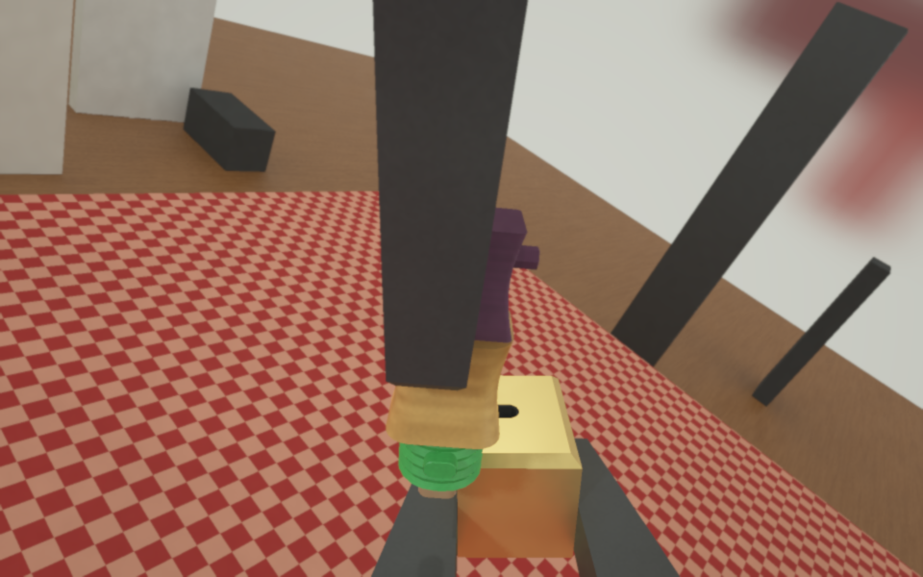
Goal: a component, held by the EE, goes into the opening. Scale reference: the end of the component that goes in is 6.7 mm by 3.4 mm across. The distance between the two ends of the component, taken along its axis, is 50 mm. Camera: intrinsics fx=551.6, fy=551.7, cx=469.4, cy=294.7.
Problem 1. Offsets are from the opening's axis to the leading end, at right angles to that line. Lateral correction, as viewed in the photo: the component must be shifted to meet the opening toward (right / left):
Right
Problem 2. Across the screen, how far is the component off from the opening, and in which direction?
12.0 mm to the left
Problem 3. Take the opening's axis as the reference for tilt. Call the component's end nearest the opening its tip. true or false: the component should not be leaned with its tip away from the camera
true
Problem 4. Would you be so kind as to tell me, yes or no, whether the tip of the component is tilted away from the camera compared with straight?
Yes
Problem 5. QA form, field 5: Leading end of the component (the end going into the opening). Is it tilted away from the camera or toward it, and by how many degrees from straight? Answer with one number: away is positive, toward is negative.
2°
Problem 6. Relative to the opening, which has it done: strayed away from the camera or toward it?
toward
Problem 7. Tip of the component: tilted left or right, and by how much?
Left by 5°
